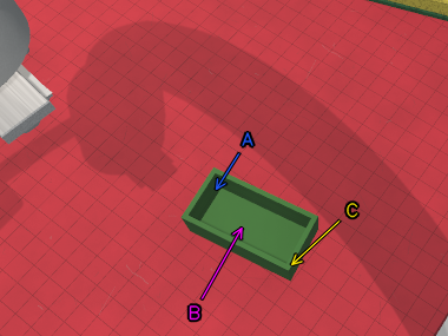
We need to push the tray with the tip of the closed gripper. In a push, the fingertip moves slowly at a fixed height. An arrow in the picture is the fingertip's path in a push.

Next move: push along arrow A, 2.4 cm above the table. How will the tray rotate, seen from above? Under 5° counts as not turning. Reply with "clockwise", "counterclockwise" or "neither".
counterclockwise
